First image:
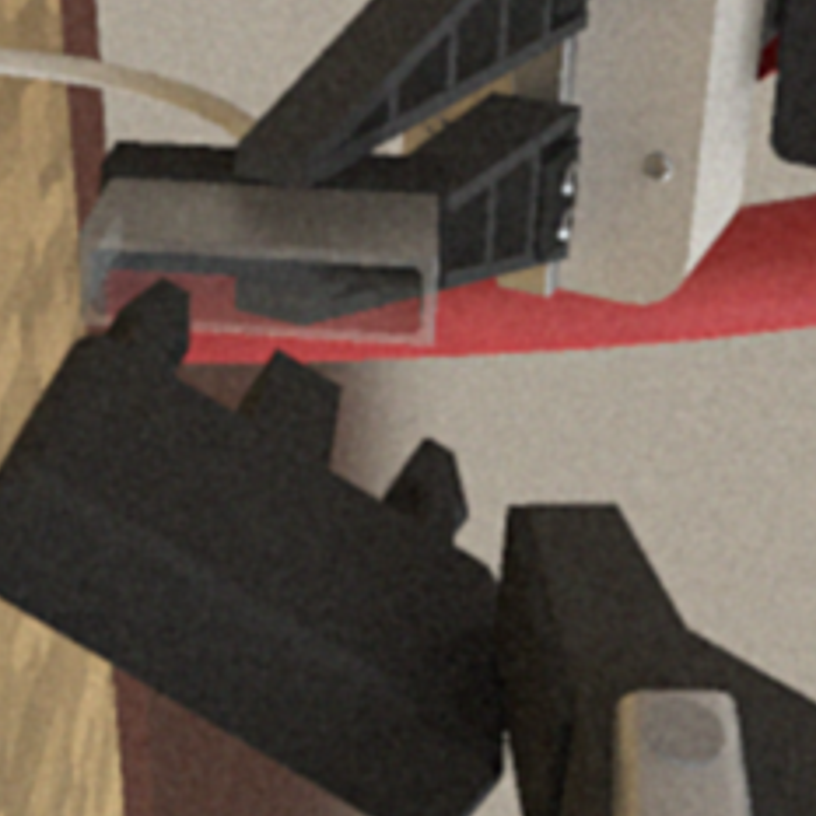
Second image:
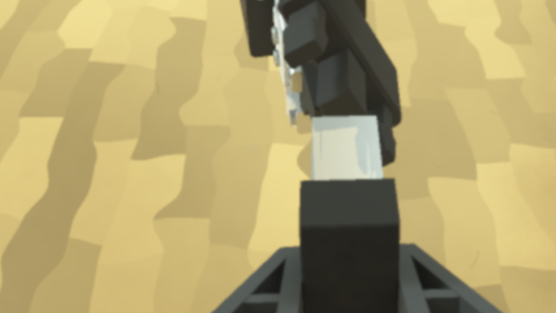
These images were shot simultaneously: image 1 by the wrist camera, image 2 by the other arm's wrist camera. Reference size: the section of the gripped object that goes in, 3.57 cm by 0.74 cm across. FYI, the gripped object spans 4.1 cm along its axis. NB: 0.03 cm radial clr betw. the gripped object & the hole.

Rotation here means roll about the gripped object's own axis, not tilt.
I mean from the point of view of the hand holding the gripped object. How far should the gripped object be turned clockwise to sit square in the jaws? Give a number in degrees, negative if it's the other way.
-30.4
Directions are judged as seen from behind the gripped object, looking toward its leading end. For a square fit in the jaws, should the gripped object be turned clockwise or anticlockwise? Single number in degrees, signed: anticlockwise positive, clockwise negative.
30.4
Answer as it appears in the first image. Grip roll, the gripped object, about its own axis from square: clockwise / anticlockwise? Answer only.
clockwise
